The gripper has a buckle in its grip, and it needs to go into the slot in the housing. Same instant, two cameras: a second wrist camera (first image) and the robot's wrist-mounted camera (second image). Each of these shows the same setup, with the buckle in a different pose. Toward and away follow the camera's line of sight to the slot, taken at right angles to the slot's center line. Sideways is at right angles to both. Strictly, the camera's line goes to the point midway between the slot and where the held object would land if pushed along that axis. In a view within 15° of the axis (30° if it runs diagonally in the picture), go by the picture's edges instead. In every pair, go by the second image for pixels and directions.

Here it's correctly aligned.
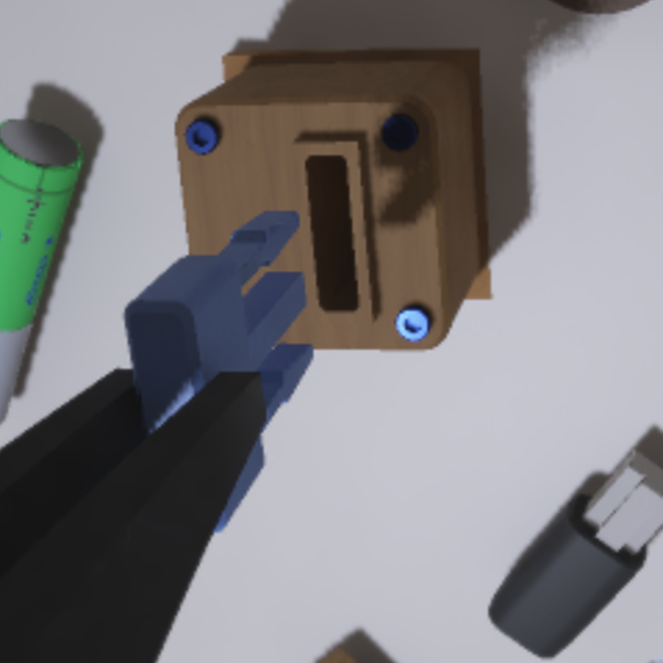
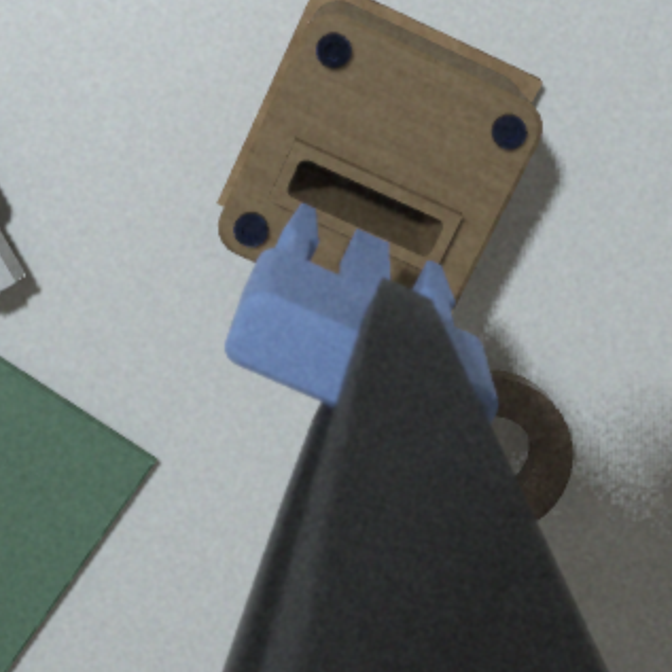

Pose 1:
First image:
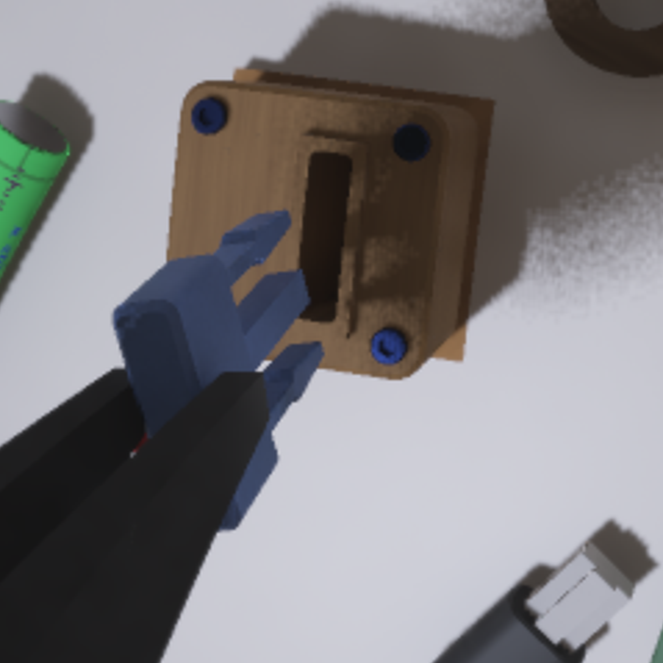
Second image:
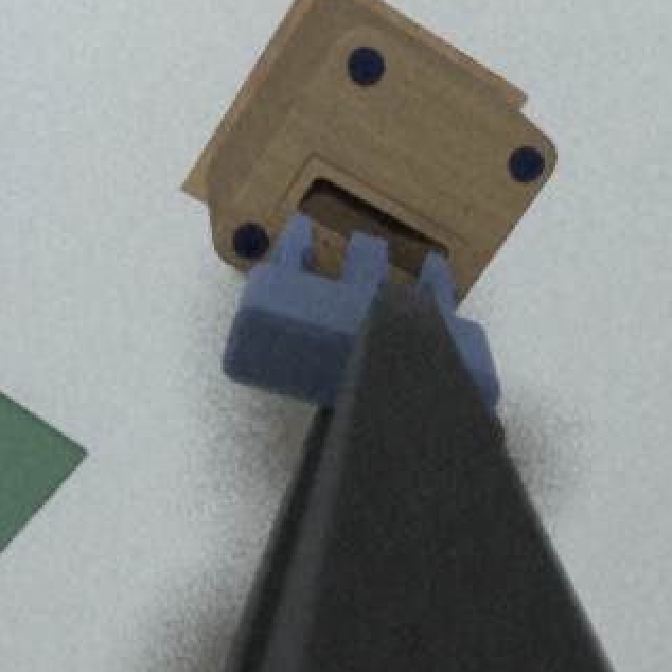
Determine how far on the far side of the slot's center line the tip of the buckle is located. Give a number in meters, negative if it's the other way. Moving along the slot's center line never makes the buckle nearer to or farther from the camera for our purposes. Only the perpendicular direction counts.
-0.0046
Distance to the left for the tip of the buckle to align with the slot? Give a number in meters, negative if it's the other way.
-0.0028
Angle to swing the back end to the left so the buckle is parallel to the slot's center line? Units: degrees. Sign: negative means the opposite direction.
-7.0
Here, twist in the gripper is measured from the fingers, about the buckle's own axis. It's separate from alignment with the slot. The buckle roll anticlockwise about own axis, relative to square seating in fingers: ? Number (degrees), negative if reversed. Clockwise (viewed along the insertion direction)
8.1
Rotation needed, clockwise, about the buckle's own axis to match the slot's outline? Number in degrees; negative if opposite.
16.3
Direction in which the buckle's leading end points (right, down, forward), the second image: [0.00, -0.20, 0.98]
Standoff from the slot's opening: 0.0148 m

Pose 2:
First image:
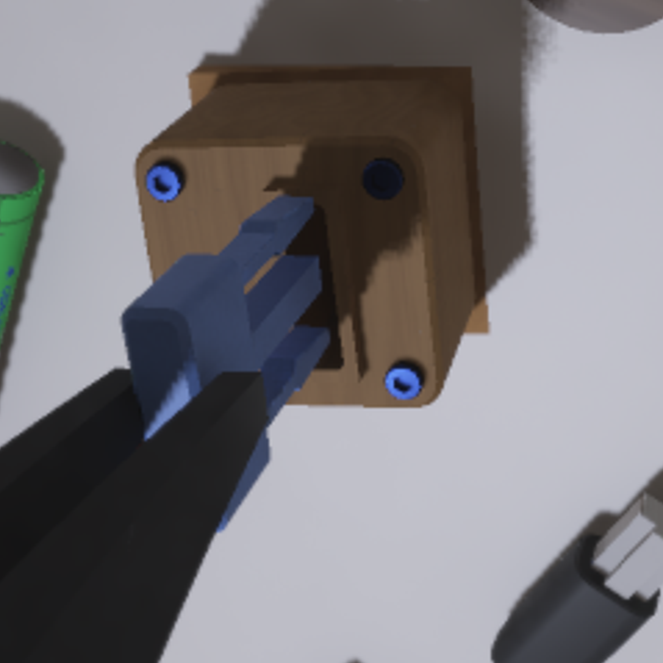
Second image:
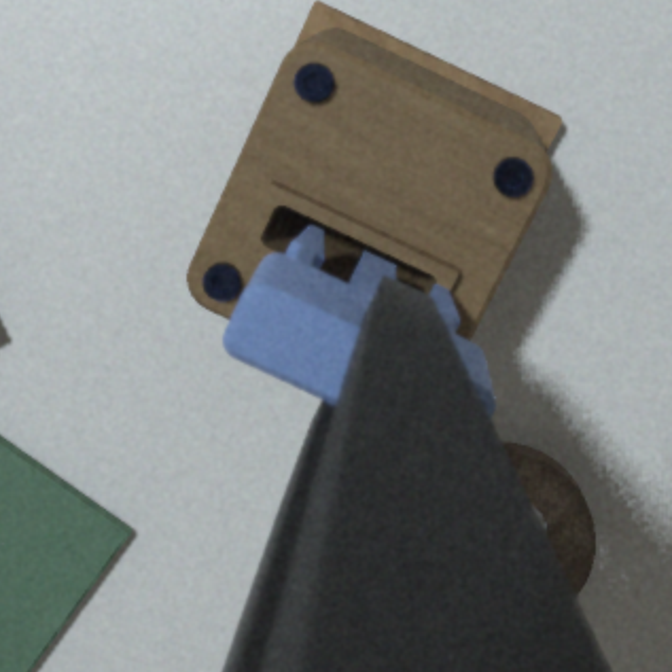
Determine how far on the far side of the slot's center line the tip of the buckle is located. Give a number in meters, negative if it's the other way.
0.0004
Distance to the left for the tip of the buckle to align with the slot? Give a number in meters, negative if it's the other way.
0.0036
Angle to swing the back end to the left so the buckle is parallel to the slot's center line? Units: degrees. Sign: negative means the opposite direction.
1.2
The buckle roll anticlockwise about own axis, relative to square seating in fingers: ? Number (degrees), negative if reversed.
0.0
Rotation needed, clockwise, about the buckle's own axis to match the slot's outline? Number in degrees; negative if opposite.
0.0
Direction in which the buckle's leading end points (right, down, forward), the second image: [0.03, -0.12, 0.99]
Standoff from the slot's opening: 0.0018 m

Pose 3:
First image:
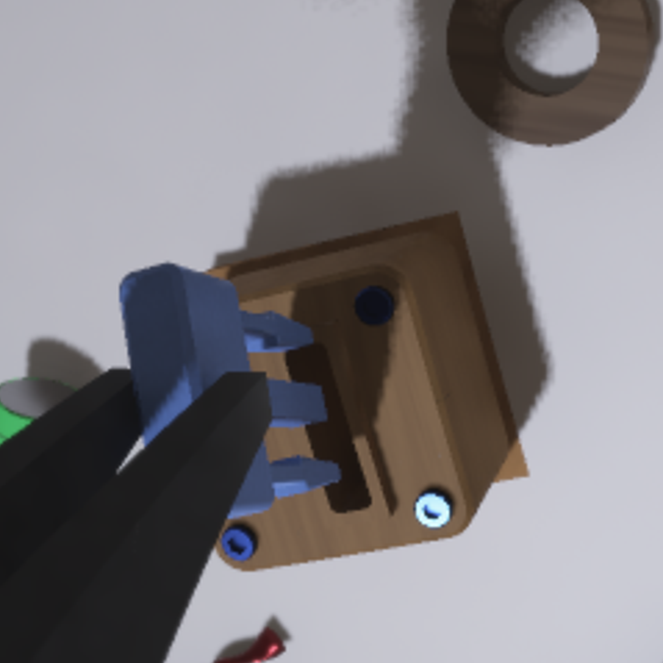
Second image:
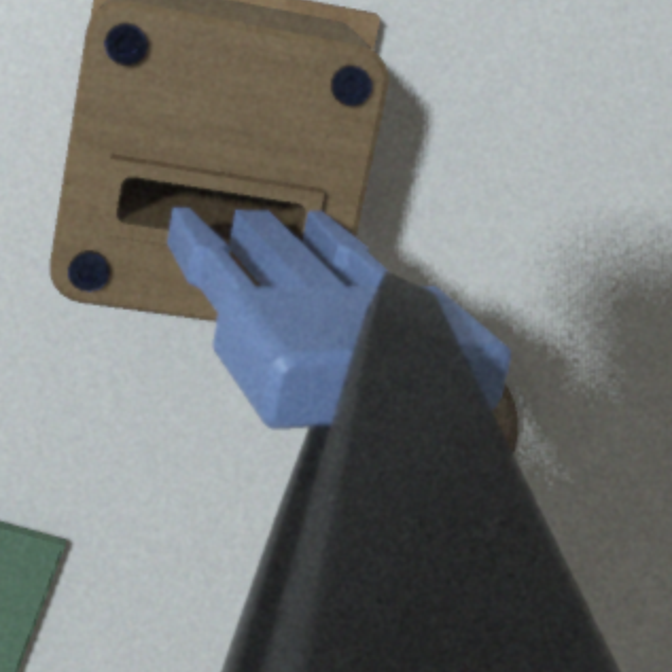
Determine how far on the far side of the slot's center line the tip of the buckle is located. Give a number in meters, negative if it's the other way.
0.0011
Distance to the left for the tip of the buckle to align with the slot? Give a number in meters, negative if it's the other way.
0.0046
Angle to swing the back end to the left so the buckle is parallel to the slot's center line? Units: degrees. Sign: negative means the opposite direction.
17.6
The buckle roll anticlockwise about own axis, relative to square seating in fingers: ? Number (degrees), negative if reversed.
13.6
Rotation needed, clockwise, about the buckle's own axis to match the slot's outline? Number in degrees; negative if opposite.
1.4
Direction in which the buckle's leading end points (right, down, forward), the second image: [-0.44, -0.31, 0.84]
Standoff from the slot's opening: 0.0044 m

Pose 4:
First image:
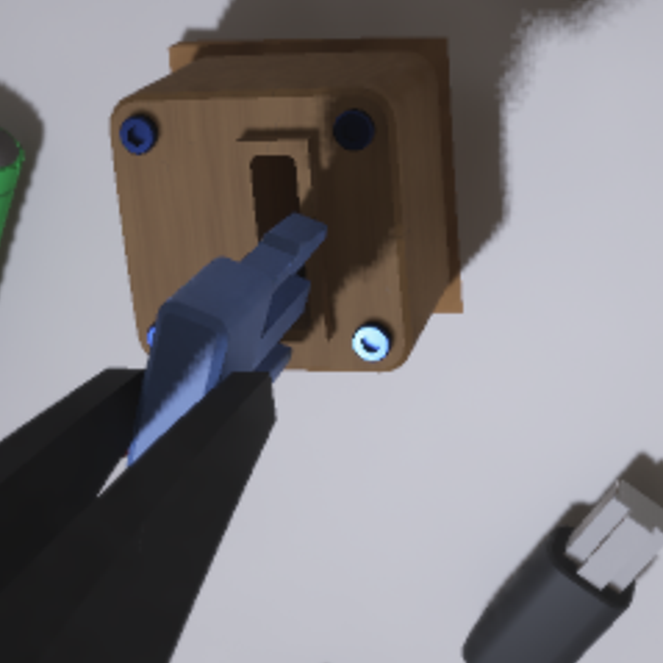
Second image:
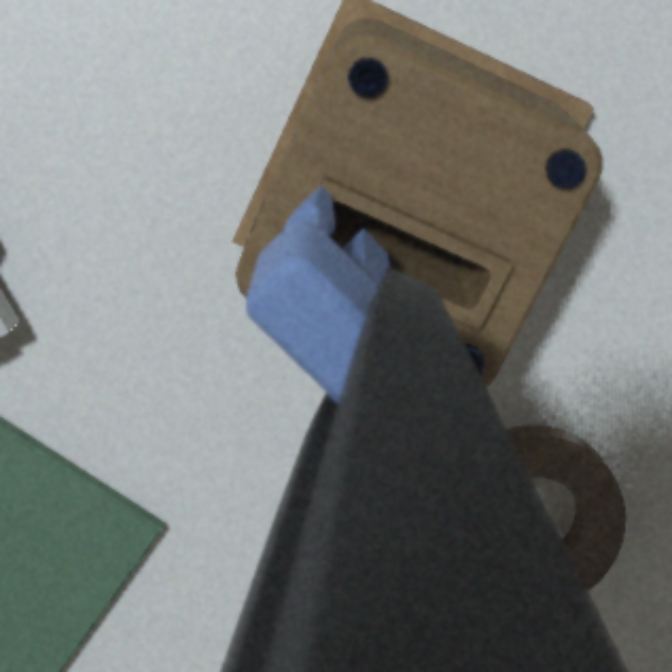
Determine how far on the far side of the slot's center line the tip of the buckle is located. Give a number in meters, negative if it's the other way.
-0.0013
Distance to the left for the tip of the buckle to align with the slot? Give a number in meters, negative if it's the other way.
-0.0058
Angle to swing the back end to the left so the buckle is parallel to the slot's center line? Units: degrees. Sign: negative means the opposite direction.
0.9
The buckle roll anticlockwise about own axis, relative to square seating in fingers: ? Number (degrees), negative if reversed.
-21.3
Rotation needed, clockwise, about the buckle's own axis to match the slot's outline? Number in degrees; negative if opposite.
-21.3
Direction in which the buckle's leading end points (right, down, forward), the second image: [-0.02, -0.19, 0.98]
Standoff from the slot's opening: 0.0021 m

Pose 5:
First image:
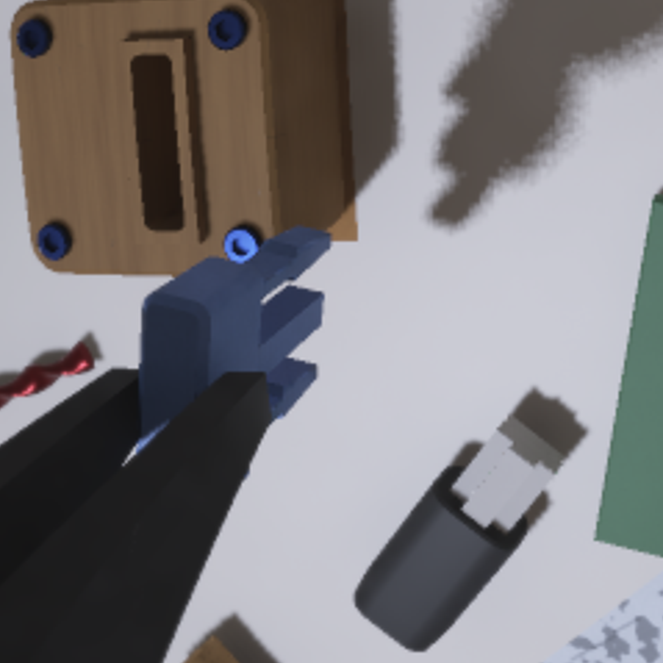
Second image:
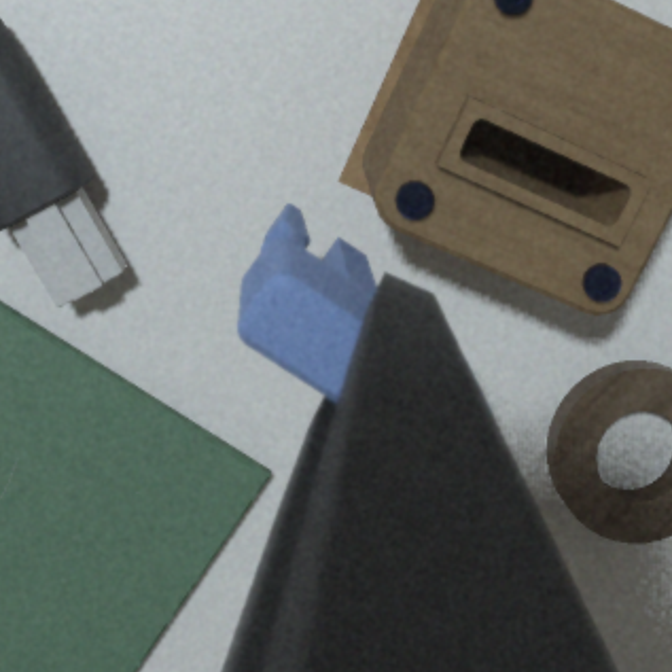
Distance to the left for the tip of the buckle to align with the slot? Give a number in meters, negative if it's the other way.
-0.0311
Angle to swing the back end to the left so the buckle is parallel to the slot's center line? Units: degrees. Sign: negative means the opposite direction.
1.2
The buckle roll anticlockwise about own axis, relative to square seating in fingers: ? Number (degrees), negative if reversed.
-11.1
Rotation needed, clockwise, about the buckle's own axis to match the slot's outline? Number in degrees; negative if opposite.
-10.9
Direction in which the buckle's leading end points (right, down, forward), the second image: [-0.09, -0.17, 0.98]
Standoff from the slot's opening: 0.0034 m
